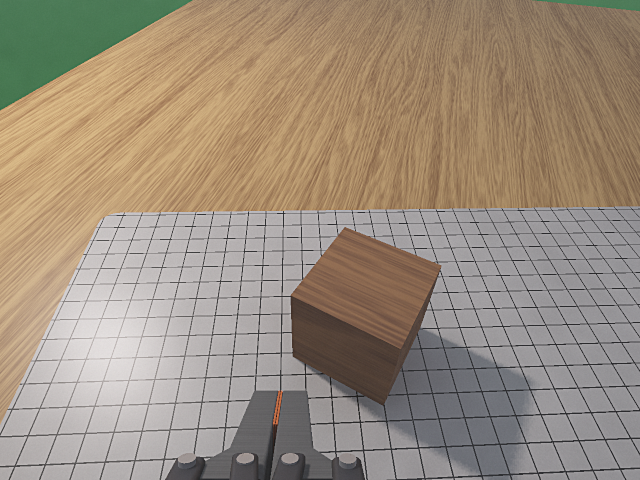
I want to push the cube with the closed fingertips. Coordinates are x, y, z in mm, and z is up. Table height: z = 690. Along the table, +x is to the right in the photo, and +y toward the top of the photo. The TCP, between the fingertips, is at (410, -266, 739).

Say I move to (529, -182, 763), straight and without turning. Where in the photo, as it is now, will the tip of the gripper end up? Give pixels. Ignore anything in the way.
(535, 228)

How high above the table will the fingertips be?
73 mm

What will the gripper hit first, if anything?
The cube

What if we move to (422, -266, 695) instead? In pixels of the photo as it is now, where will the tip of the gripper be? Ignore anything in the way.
(311, 461)

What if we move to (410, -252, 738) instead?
(282, 385)

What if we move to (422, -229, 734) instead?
(313, 341)

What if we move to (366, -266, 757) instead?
(150, 397)

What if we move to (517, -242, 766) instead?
(566, 330)

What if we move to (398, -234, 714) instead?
(262, 374)

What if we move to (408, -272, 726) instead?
(276, 449)
